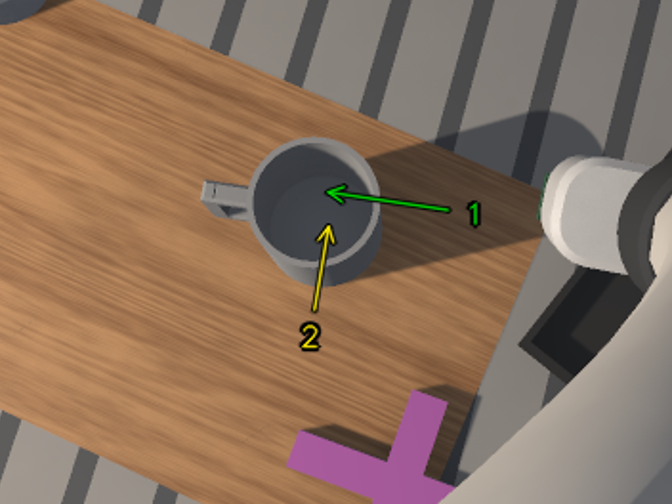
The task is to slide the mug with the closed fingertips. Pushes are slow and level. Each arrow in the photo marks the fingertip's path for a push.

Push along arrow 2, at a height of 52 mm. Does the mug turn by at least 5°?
Yes
